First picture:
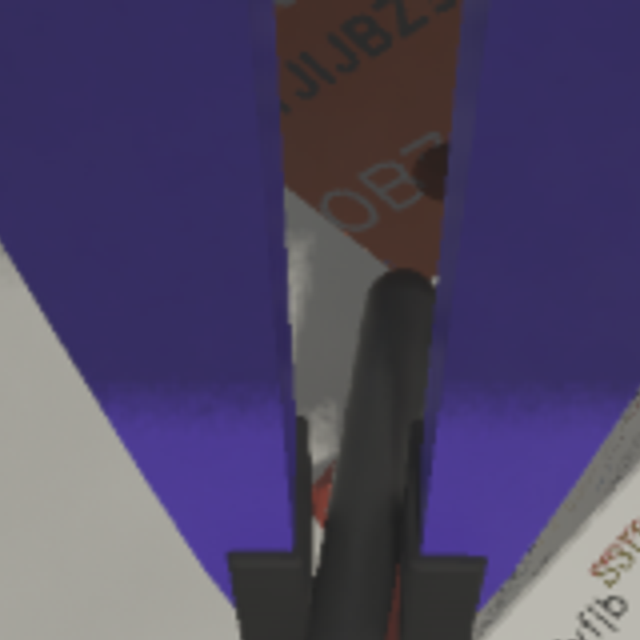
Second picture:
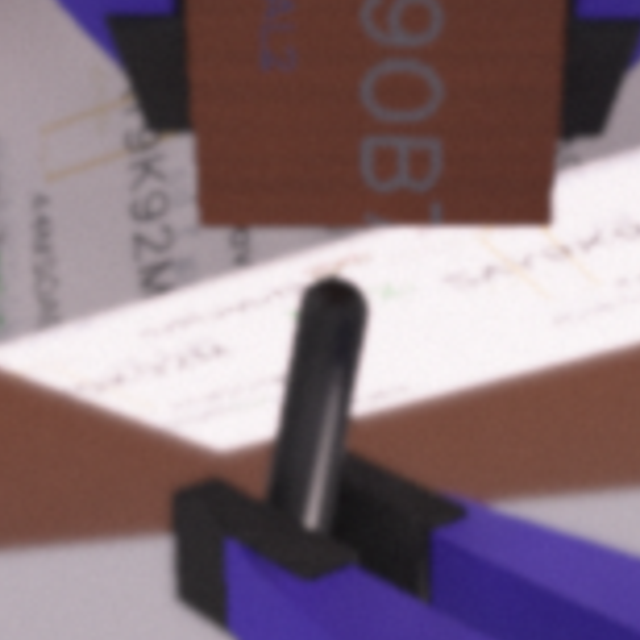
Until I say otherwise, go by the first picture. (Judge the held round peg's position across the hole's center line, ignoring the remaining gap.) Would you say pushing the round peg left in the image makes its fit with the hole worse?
Yes

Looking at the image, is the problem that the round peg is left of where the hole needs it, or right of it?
It's left of it.

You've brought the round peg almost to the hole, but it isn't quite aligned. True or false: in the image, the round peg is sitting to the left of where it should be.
True

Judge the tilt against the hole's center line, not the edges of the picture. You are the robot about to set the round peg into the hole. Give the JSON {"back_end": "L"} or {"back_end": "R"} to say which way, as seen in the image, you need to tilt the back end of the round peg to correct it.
{"back_end": "R"}

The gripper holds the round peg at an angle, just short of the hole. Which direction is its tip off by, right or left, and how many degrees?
Right, 9 degrees

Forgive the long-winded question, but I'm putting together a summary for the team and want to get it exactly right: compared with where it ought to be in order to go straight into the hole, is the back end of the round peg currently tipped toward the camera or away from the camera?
Away

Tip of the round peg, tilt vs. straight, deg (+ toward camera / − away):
6°
